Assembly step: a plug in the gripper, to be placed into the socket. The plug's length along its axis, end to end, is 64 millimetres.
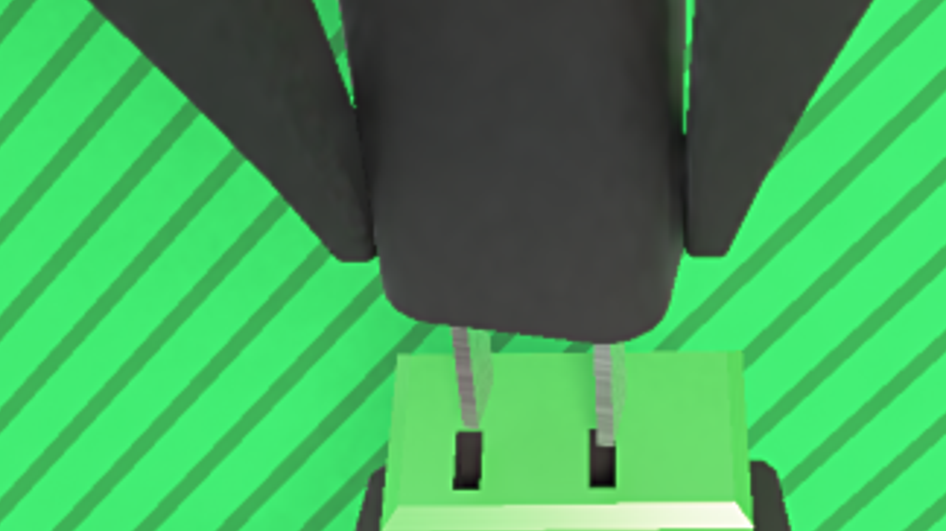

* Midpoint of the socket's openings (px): [535, 459]
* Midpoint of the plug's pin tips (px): [545, 415]
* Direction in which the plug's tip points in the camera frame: [0.01, 0.64, 0.77]
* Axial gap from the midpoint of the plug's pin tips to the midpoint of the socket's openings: 5 mm
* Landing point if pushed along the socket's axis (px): [547, 450]
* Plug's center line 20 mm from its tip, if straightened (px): [534, 259]

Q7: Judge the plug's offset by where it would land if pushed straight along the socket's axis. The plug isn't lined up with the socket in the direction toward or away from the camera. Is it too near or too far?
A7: Too far

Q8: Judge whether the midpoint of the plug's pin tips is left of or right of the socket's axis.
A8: Right

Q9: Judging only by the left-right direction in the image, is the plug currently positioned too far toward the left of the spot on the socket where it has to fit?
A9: No

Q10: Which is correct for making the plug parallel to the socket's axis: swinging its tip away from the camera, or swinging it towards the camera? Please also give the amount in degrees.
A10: 1° away

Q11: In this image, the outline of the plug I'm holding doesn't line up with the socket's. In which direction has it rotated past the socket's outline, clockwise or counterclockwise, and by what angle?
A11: Clockwise, 11°.

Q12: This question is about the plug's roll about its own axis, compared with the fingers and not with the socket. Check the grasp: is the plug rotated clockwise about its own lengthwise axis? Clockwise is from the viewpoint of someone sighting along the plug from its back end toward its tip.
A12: Yes

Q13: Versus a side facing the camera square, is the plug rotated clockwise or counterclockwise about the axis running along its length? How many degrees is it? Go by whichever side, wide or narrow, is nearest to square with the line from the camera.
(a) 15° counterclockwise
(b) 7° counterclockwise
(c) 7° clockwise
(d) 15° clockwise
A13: d
